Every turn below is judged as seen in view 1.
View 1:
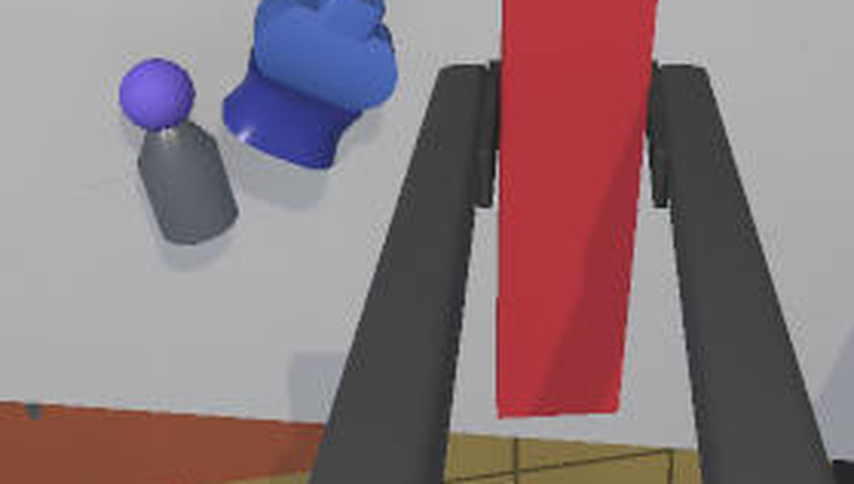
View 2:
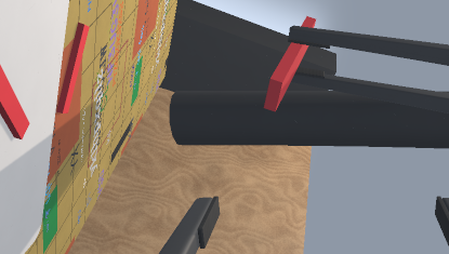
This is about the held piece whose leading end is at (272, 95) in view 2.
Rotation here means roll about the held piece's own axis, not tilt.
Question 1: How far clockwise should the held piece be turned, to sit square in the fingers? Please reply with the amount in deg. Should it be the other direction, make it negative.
+5.7
